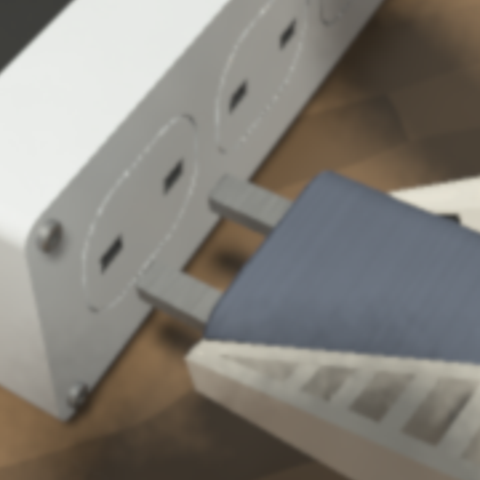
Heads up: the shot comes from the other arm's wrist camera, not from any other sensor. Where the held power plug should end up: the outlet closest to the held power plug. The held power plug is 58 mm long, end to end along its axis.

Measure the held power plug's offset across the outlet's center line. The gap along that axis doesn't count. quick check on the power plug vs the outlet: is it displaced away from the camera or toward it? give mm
toward the camera, 12 mm
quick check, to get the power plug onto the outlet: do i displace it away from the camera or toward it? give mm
away from the camera, 12 mm
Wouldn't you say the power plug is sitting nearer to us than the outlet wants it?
Yes
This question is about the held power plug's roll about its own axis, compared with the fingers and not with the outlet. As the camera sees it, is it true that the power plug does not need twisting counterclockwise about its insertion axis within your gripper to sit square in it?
Yes
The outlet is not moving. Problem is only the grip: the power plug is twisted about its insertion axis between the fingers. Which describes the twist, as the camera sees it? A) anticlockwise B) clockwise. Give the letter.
A
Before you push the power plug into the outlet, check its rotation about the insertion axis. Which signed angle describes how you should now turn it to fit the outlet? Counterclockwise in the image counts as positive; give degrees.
-4.1°
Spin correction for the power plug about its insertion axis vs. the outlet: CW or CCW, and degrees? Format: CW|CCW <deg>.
CW 4.1
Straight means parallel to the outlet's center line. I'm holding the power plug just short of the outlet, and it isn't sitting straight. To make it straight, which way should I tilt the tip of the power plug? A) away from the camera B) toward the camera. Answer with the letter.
B
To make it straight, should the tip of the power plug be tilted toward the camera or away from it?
The tip should be tilted 5.5° toward the camera.
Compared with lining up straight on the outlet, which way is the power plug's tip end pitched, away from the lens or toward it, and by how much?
Away from the lens, 5.5°
